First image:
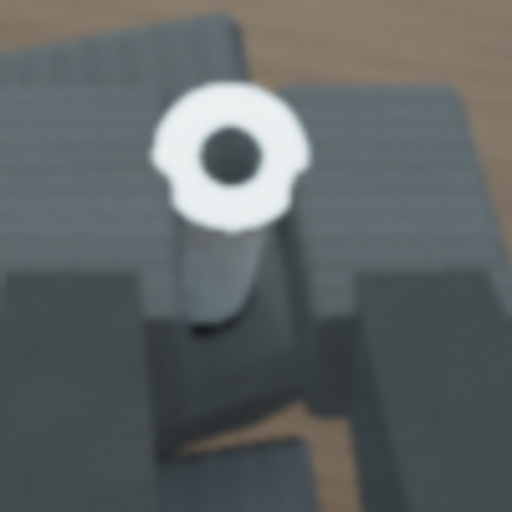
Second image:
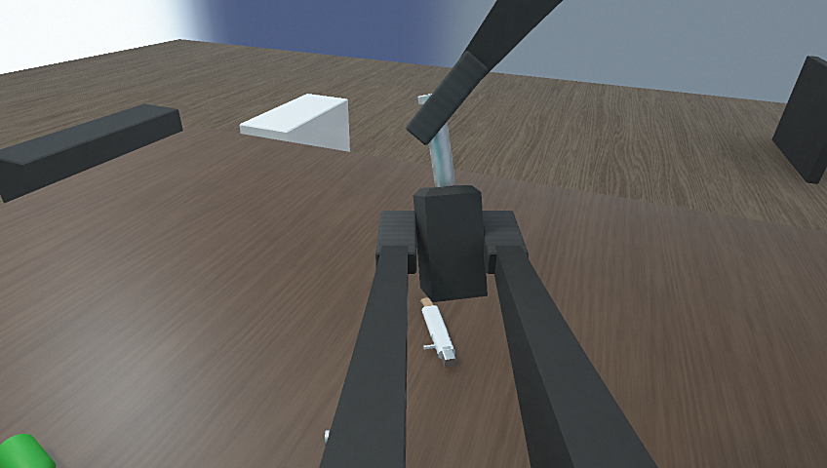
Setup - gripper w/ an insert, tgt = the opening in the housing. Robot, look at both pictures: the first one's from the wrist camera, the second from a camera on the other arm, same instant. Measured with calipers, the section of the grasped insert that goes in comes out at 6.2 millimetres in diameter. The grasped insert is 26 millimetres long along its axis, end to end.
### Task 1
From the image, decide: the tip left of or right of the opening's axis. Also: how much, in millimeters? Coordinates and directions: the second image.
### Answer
0.0 mm
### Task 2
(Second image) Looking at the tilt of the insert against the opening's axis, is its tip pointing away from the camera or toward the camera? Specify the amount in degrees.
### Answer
Away, 12°
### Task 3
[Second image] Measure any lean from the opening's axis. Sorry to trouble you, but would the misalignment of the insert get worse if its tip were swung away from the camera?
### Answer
Yes
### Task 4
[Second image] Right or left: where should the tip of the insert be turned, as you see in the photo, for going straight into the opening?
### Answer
left
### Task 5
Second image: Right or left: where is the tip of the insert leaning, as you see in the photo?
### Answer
right
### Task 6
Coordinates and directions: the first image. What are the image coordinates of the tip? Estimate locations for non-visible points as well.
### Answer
[204, 278]
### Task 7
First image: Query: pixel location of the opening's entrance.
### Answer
[200, 280]
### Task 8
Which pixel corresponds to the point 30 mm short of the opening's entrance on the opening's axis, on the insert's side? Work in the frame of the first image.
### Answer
[345, 167]
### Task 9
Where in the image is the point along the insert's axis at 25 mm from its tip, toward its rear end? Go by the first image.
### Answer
[229, 162]
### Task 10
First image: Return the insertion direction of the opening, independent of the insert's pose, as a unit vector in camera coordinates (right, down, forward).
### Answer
[-0.20, 0.26, 0.94]
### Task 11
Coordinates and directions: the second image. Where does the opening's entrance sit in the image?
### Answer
[445, 186]
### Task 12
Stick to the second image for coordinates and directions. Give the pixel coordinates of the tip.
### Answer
[445, 184]
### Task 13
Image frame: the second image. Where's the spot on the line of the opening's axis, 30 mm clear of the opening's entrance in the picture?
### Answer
[438, 83]
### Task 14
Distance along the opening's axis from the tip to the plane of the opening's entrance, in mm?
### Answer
0.8 mm
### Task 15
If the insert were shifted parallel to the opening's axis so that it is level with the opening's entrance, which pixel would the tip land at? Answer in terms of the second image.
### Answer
[445, 186]
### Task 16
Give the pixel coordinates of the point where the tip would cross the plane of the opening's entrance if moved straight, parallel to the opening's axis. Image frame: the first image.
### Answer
[200, 280]
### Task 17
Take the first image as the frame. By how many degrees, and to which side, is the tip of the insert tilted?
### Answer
12° to the right
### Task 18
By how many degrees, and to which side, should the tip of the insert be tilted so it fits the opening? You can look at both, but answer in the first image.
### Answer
12° to the left
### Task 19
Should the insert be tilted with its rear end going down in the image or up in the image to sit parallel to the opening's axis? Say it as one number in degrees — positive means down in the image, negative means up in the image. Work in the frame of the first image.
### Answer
3
